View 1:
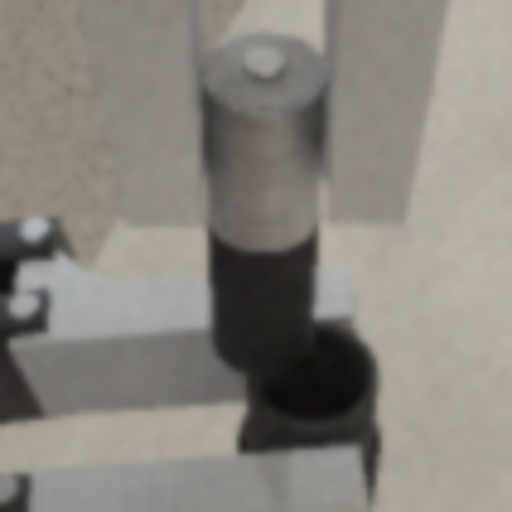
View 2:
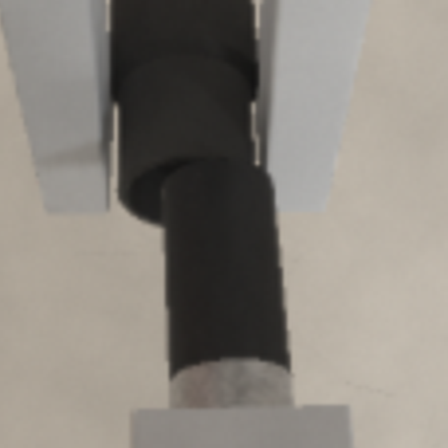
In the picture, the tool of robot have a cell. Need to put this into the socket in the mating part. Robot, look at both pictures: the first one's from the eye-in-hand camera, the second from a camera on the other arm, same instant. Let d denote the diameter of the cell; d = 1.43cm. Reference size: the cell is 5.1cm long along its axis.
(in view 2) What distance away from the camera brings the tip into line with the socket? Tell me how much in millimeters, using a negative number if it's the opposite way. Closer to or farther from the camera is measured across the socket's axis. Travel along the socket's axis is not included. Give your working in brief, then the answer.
View 2: tip at [217, 187], socket at [187, 195]
View 1: tip at [262, 337], socket at [312, 373]
Let g be the gap along the axis, d the offset away from view 2's camera, and s the offset to the right in view 2
s ≈ 4.0 mm
In view 2 it looks -0.9 mm out along the axis: 0.84 g + 0.54 d - 0.01 s = -0.9
In view 1 it looks -7.3 mm across the axis (right is positive): 1.0 d - 0.09 s = -7.3
Solving: g = 3.4 mm, d = -6.9 mm
Answer: 6.9

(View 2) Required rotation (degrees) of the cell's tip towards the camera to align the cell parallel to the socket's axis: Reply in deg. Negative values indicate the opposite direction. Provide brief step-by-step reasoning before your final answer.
If it were straight, the cell would be seen about 57° from end-on
It's seen about 58° from end-on
Its back end leans 58 - 57 = 1° further from the camera, so its tip points nearer to the camera
Answer: -1

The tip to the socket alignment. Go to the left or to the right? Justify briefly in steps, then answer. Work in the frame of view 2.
Tip at [217, 187], socket at [187, 195]
Gap along the axis ≈ 3.4 mm
Pushed straight in, it lands at [216, 164]
Its miss has a component of 30.3 px to the right
Scale that way ≈ 7.59 px/mm
Offset = 30.3 / 7.59 = 4.0 mm
Answer: Left
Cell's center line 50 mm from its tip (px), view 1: [264, 69]
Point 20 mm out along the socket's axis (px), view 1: [316, 286]
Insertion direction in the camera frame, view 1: [-0.01, 0.60, 0.80]
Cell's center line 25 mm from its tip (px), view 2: [229, 369]
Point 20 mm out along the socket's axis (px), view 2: [191, 329]
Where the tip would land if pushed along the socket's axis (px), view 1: [262, 351]
